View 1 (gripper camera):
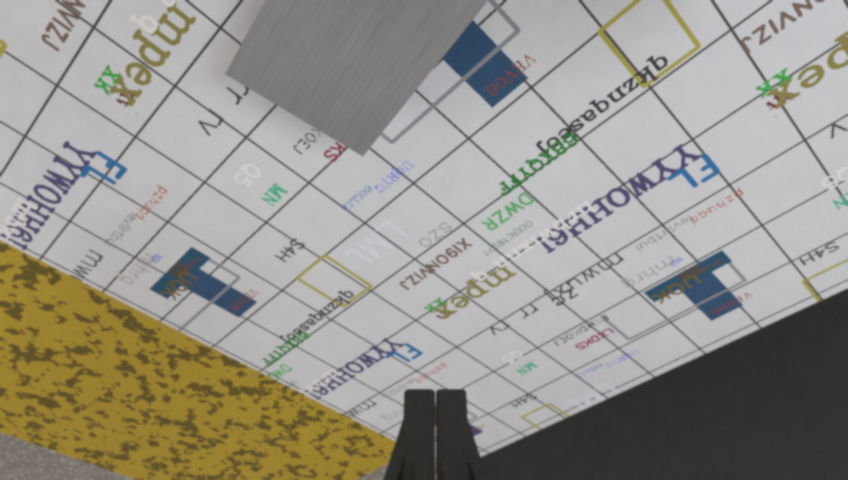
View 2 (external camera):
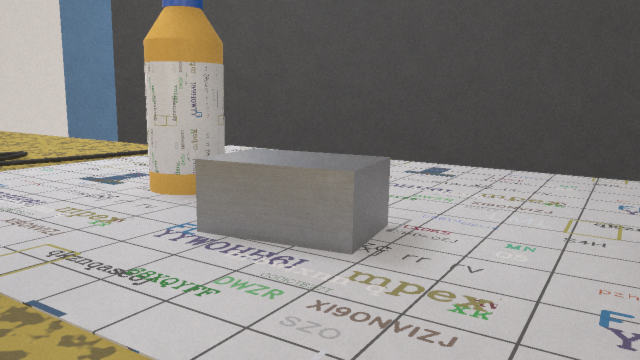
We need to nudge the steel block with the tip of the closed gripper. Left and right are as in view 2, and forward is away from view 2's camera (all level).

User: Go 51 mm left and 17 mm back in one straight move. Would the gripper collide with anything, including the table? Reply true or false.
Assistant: false
